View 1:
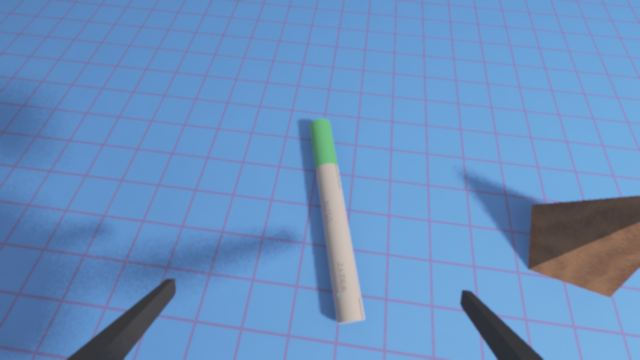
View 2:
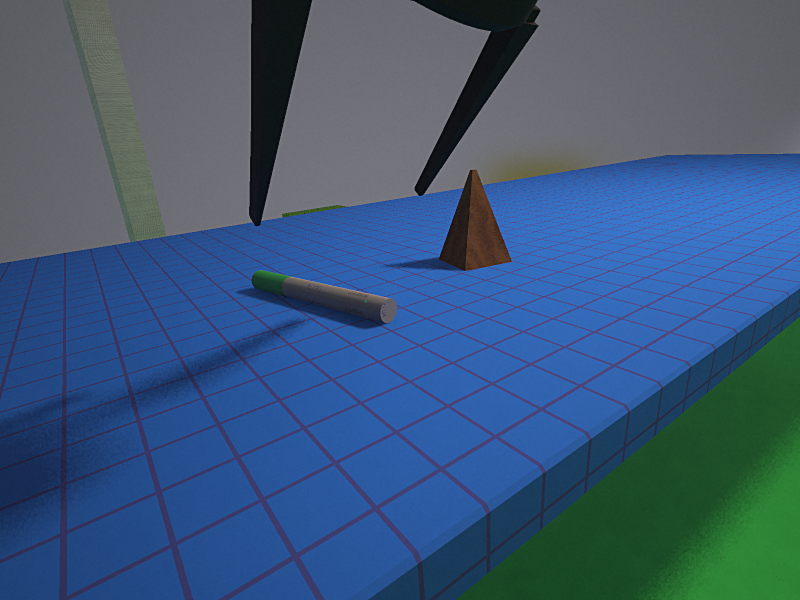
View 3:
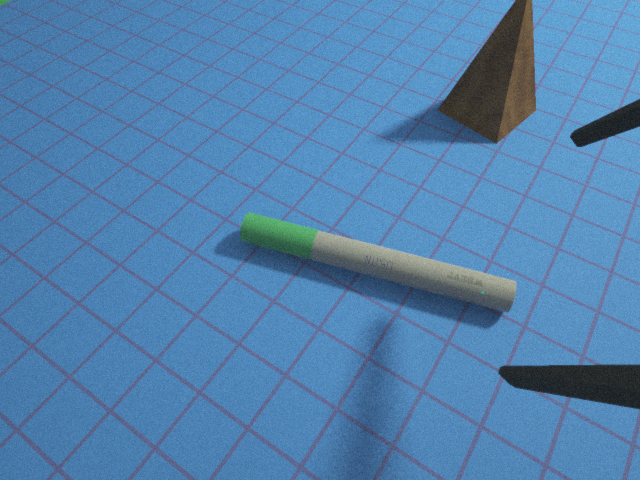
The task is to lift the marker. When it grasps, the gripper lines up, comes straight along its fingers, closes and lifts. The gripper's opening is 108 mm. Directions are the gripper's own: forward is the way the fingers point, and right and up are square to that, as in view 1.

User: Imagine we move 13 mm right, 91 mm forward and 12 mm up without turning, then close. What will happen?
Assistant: It slips out of the fingers as they lift.

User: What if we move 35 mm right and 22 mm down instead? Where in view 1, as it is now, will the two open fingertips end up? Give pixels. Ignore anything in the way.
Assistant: (266, 339) and (542, 350)

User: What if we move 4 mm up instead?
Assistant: (175, 274) and (462, 286)

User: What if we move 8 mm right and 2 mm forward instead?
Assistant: (198, 283) and (480, 295)

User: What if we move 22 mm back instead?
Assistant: (143, 322) and (491, 336)

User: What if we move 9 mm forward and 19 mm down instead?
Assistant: (188, 316) and (445, 326)

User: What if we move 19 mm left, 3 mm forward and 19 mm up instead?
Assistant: (125, 231) and (412, 243)

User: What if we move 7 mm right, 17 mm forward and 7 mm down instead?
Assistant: (210, 279) and (457, 289)
